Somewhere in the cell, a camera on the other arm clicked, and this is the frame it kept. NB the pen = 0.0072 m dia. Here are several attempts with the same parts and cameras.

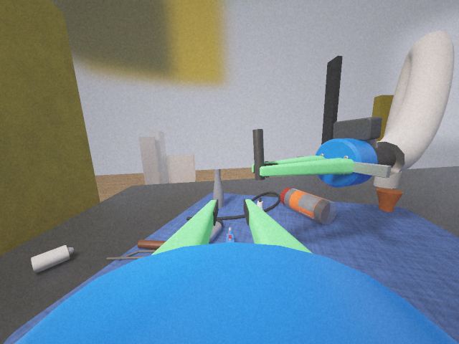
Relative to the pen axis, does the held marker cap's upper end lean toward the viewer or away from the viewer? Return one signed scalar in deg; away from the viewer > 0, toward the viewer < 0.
+2.1

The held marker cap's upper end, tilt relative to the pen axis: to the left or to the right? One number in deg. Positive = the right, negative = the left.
-2.7

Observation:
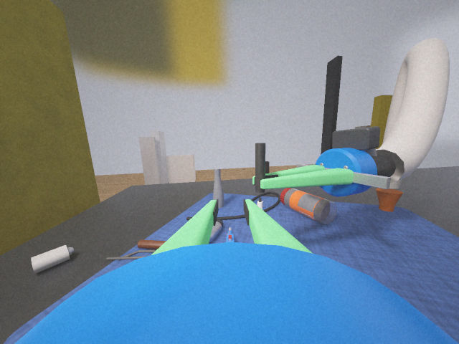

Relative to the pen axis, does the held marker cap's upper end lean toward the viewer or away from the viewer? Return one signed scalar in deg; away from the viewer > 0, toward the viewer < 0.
0.0

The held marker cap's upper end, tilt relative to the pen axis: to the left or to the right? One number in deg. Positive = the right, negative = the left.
0.0

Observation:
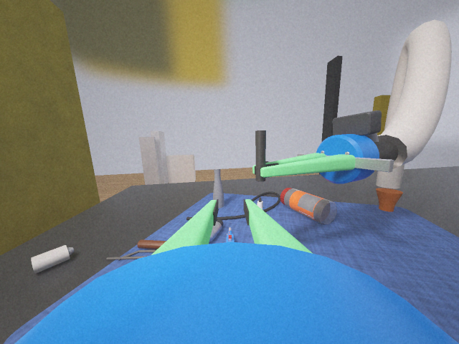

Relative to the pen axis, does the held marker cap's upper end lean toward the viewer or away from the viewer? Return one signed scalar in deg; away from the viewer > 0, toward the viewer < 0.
-0.3

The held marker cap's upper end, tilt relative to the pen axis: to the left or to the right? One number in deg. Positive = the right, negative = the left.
0.0

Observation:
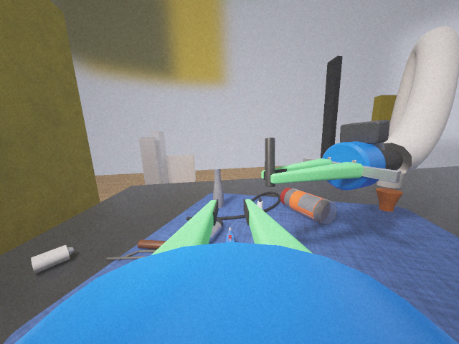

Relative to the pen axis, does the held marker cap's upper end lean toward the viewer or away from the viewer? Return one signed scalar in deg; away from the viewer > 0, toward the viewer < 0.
+9.9

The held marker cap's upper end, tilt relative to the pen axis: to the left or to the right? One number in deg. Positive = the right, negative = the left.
-0.7

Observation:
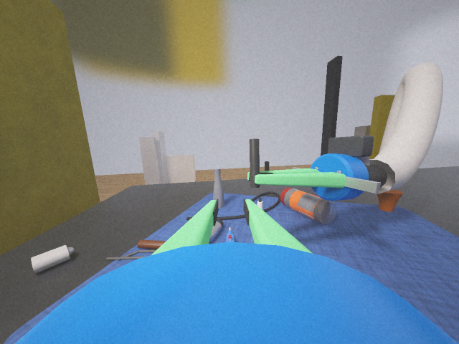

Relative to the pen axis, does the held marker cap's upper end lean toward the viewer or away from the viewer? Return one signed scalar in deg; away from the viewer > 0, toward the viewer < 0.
+6.6

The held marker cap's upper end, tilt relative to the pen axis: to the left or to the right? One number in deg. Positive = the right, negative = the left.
-0.9

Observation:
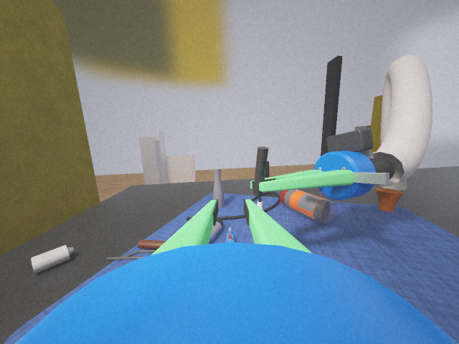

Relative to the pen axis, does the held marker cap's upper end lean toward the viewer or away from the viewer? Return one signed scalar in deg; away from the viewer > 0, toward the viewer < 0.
-10.5

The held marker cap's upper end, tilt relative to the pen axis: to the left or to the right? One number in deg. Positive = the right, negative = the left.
+6.0

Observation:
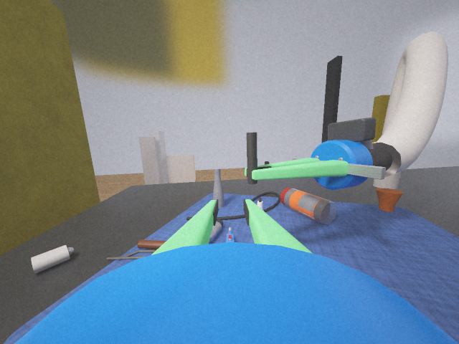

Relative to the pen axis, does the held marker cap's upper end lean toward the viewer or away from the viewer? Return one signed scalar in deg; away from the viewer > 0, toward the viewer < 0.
-2.1

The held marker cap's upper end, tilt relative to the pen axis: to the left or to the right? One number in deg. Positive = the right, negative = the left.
-0.4

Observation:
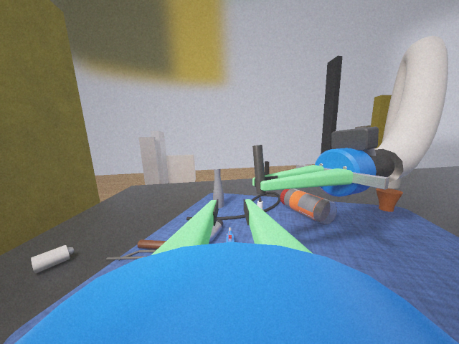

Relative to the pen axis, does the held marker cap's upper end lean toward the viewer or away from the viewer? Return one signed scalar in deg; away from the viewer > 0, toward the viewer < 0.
+7.6

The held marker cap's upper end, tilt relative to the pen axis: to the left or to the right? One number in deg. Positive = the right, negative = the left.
-4.6
